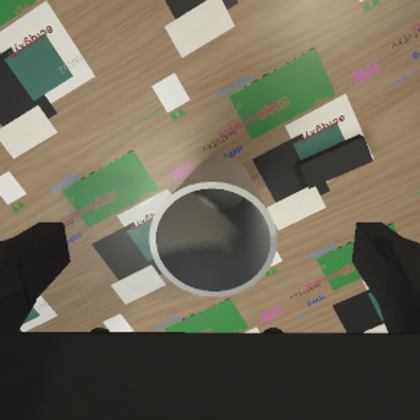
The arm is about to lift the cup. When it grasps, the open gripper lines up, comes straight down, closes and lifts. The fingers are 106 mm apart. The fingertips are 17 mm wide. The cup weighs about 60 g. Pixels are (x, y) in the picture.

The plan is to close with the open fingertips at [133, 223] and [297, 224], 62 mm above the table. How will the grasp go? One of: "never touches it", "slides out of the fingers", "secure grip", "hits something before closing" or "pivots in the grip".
secure grip
